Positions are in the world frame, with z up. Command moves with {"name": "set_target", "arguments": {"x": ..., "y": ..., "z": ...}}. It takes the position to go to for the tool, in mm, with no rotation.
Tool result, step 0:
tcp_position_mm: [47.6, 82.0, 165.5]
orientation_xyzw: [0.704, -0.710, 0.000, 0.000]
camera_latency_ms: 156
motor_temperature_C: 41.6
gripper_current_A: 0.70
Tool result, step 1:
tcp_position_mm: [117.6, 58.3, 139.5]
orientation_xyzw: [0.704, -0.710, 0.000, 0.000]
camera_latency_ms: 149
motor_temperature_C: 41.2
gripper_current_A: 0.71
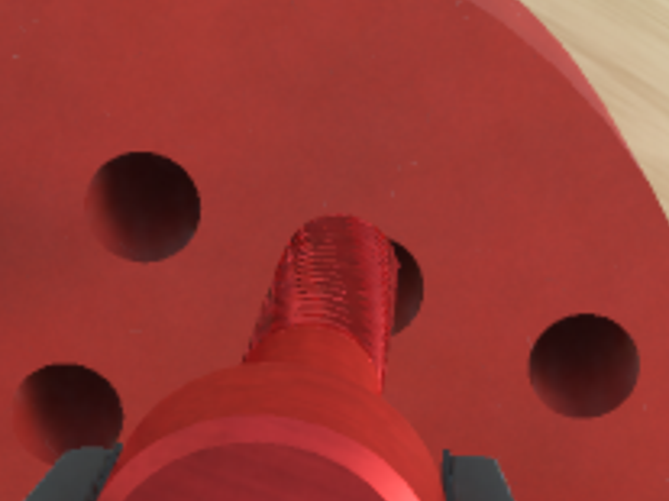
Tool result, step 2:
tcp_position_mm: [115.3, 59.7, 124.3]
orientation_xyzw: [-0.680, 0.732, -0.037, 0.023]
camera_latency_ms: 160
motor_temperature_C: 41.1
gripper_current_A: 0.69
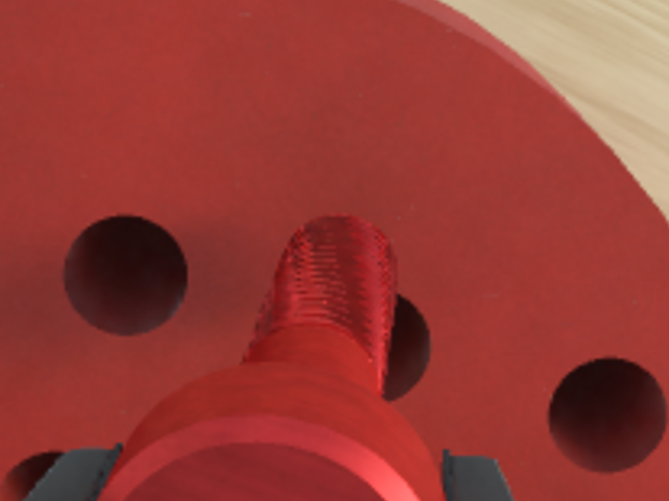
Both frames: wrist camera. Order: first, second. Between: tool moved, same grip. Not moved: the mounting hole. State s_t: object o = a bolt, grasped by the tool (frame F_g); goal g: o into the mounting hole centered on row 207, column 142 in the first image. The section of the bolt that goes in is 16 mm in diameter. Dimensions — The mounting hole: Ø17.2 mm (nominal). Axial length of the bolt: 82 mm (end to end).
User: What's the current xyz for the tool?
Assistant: [115.3, 59.7, 124.3]

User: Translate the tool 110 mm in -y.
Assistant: {"name": "set_target", "arguments": {"x": 115.3, "y": -50.3, "z": 124.3}}
